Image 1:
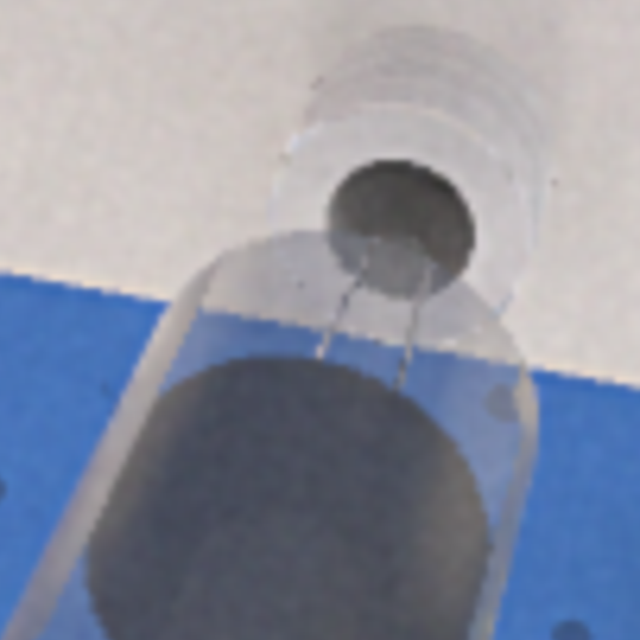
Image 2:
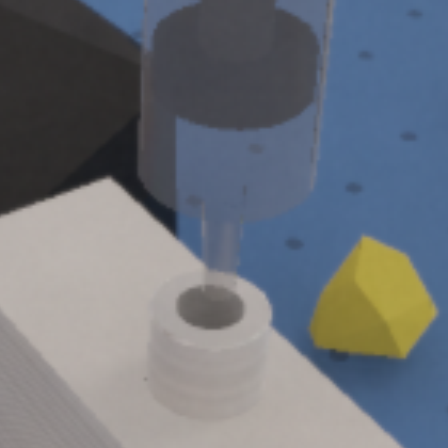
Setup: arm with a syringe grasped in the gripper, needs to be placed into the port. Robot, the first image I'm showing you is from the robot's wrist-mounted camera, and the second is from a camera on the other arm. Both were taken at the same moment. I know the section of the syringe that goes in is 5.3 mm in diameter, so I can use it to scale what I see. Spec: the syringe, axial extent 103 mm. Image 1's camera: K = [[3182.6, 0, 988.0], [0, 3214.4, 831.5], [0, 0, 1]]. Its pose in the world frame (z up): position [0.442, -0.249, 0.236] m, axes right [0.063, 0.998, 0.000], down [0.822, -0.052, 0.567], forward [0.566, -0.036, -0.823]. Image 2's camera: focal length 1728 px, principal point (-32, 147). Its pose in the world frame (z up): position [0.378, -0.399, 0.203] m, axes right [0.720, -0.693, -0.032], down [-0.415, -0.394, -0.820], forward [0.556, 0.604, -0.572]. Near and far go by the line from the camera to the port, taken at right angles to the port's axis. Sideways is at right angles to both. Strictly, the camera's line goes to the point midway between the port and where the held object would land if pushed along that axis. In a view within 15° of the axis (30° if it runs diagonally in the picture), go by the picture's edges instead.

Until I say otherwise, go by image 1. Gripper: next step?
It's lined up and straight, so guide it straight in.
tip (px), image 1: (398, 265)
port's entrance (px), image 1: (400, 230)
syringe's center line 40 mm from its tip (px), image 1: (275, 597)
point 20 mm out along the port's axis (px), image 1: (346, 377)
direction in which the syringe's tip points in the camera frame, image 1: [0.00, -0.56, 0.83]
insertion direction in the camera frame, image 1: [0.00, -0.57, 0.82]
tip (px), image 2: (218, 290)
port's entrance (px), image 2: (210, 307)
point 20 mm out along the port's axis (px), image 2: (217, 185)
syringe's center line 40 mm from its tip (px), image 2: (235, 32)
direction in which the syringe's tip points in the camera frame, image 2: [0.03, 0.82, 0.58]
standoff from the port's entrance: 2.1 mm
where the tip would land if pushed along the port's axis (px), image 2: (217, 302)
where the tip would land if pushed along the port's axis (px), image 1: (403, 251)
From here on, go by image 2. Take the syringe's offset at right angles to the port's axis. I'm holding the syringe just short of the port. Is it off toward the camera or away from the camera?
It's off away from the camera.
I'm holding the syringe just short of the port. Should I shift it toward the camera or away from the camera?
I should shift it toward the camera.
